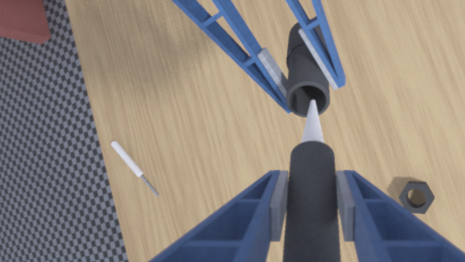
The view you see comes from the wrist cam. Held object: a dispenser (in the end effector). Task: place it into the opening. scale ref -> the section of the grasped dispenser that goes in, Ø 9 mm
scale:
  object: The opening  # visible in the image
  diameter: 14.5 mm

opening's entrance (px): x=307, y=100
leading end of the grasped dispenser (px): x=312, y=101
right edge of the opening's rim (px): x=326, y=101
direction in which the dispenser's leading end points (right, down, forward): [0.01, -0.65, 0.76]
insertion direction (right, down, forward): [0.00, -0.65, 0.76]
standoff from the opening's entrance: 3.0 mm
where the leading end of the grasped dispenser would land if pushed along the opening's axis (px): x=312, y=97

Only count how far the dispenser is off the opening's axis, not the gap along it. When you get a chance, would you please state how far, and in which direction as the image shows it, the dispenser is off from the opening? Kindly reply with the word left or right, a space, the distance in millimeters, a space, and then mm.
right 1.9 mm

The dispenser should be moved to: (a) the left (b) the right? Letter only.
a

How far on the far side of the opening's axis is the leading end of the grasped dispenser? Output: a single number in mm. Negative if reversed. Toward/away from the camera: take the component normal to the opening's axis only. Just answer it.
-1.8
